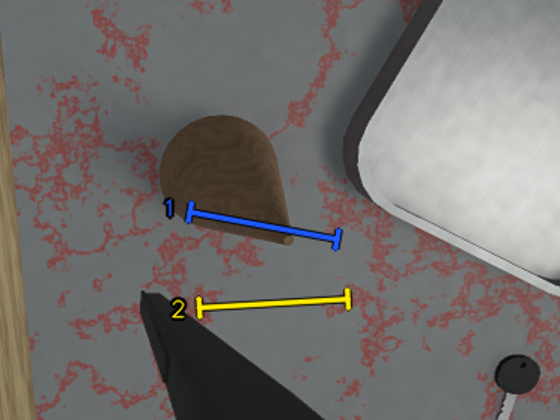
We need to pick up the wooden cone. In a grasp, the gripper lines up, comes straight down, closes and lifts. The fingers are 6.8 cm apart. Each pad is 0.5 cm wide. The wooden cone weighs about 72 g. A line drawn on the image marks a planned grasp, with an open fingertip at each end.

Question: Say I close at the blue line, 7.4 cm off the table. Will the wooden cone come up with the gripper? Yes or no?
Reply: Yes
